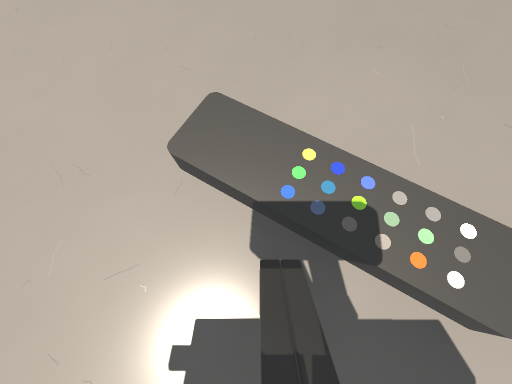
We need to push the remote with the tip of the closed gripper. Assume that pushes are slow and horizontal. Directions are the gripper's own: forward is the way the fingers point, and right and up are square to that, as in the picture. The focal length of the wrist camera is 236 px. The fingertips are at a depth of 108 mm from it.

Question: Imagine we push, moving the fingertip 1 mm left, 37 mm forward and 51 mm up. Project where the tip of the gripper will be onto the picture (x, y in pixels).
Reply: (273, 157)

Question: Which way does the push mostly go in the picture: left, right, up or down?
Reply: up

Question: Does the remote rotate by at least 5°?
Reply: Yes

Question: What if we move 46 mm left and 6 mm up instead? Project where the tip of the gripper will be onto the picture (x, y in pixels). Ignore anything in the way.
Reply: (178, 265)

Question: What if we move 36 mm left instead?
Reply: (200, 277)

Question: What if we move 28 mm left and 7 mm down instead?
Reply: (219, 291)
